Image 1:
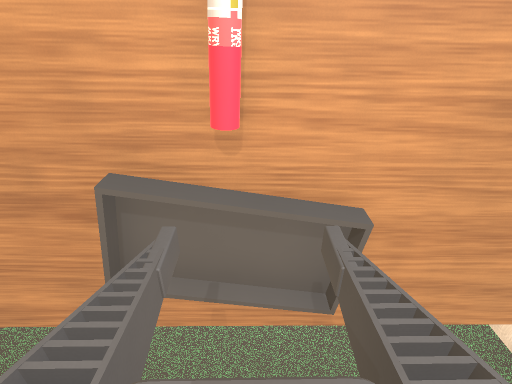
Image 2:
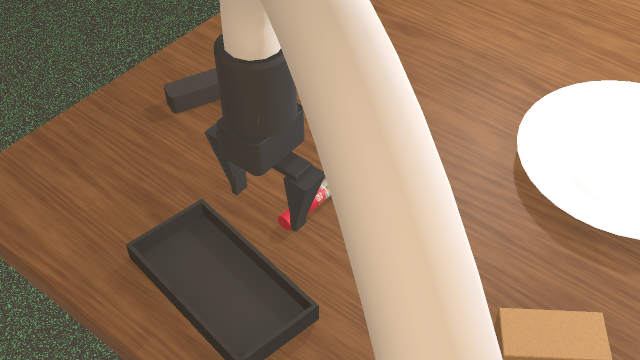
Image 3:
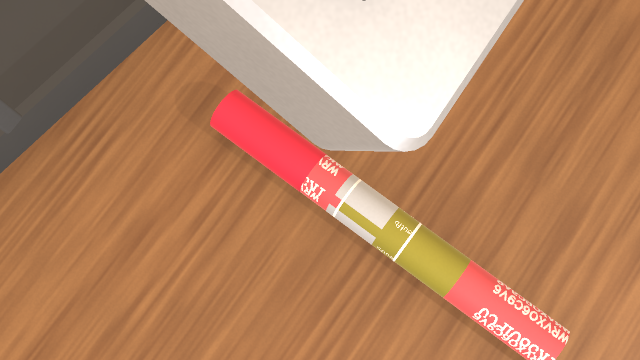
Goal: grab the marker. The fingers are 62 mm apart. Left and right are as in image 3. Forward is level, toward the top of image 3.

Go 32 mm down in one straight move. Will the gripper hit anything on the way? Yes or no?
No
